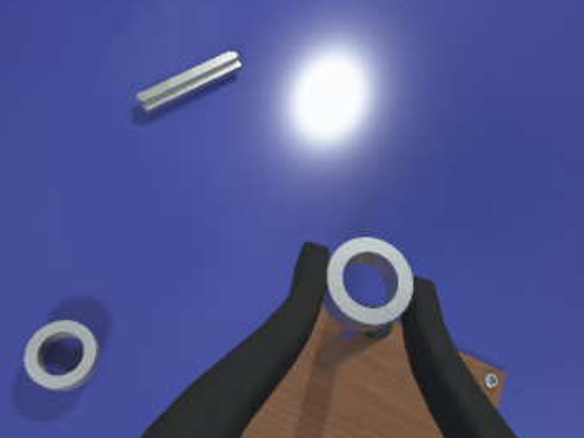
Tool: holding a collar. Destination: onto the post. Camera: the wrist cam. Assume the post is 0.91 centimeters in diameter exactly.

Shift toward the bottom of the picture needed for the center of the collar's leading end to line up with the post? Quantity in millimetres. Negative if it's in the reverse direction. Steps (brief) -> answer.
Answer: Leading end at (359, 289), post at (376, 322)
Gap along the axis ≈ 11.1 mm
Pushed straight on, it lands at (348, 301)
Its miss has a component of 19.9 px toward the top of the picture
Scale that way ≈ 3.75 px/mm
Offset = 19.9 / 3.75 = 5.3 mm
Answer: +5.3
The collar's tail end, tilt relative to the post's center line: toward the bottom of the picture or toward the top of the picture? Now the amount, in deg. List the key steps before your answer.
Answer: Leading end at (359, 289)
10 mm back along its center line: (371, 278)
If it were straight, that would be at (371, 278)
The difference has a component of 0.0 px toward the top of the picture
At about 4.18 px/mm, that's 0.0 / 4.18 = 0.0 mm
Its tail end leans asin(0.0 / 10) = 0° that way
Answer: 0°
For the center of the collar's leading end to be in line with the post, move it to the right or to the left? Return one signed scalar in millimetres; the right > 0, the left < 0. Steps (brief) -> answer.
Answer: Leading end at (359, 289), post at (376, 322)
Gap along the axis ≈ 11.1 mm
Pushed straight on, it lands at (348, 301)
Its miss has a component of 27.4 px to the left
Scale that way ≈ 3.64 px/mm
Offset = 27.4 / 3.64 = 7.5 mm
Answer: +7.5
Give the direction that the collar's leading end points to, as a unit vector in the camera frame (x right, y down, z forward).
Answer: [-0.22, 0.41, 0.89]
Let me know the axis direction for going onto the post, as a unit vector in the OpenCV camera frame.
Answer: [-0.22, 0.41, 0.89]
